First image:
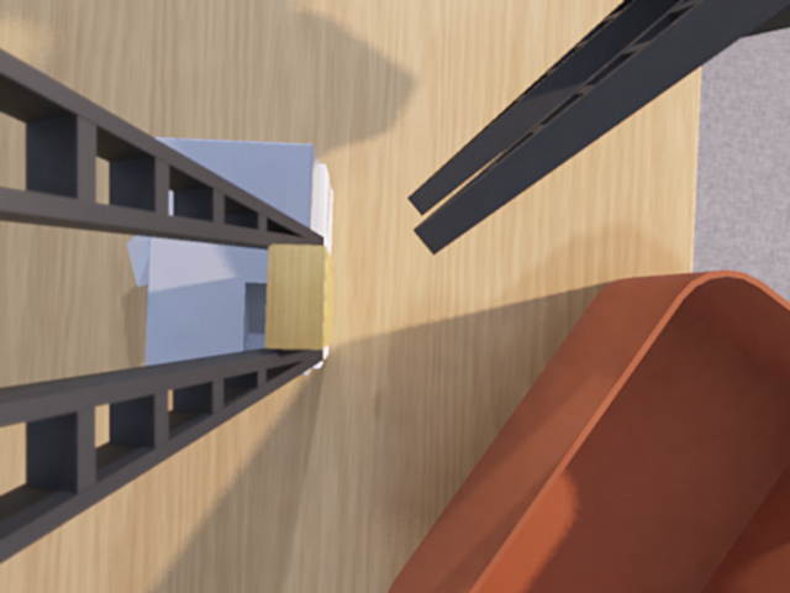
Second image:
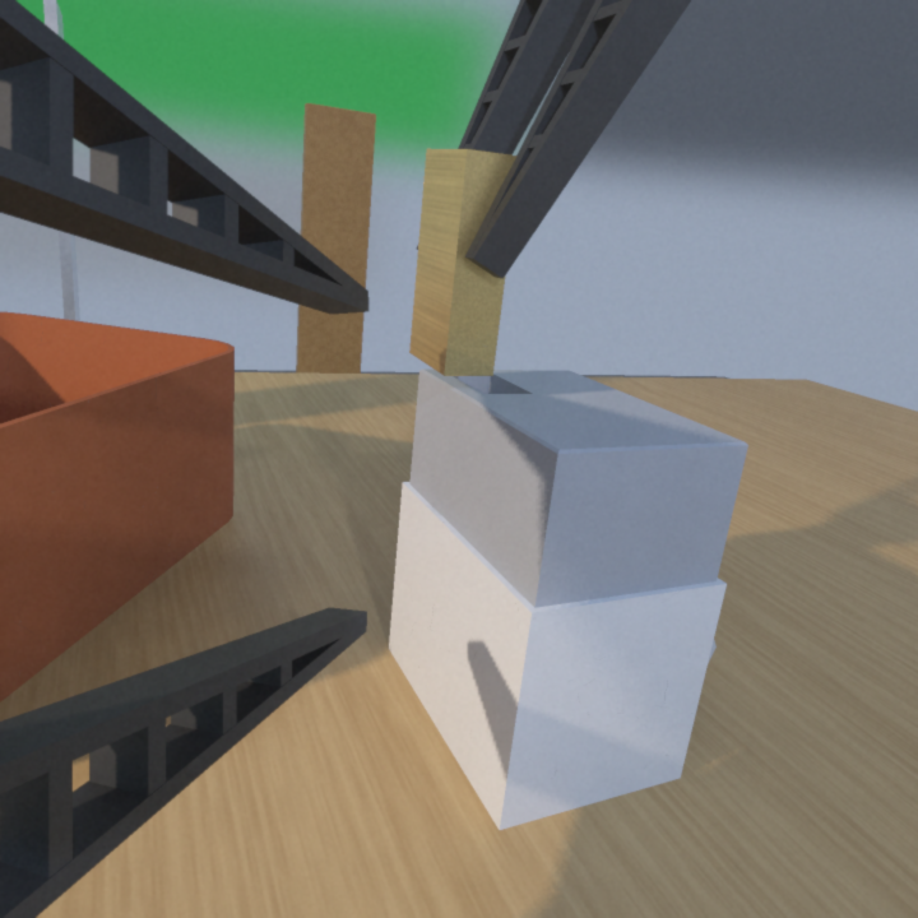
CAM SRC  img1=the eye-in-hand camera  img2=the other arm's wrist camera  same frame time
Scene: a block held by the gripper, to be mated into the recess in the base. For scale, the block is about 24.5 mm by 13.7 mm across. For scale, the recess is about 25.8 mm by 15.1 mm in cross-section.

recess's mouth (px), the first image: [266, 321]
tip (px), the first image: [312, 302]
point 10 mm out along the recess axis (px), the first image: [261, 322]
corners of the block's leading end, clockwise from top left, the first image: [292, 264], [334, 266], [332, 340], [289, 339]
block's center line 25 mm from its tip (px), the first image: [305, 300]
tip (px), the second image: [449, 364]
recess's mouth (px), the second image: [487, 382]
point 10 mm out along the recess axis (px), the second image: [491, 347]
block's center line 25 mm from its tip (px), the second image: [459, 267]
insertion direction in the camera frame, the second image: [-0.10, 0.95, 0.31]
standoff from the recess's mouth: 6.6 mm
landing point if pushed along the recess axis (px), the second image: [447, 388]
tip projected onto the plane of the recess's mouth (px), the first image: [313, 302]
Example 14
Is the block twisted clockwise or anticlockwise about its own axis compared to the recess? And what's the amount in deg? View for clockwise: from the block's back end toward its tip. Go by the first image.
0 deg
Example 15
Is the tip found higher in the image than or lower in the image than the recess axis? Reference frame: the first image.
higher
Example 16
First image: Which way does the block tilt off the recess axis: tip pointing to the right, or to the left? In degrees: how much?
1 deg left
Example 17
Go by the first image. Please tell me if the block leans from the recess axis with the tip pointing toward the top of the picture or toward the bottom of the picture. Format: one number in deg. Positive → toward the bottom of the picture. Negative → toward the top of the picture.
2
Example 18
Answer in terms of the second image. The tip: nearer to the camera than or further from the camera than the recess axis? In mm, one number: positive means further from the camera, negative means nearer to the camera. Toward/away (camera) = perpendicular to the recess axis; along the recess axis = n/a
-12.9
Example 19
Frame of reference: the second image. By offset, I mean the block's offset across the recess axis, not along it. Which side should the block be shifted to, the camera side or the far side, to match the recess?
The far side, 12.9 mm.
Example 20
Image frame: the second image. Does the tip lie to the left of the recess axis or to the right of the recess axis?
left
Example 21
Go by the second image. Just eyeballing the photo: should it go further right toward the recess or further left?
It should go further right.
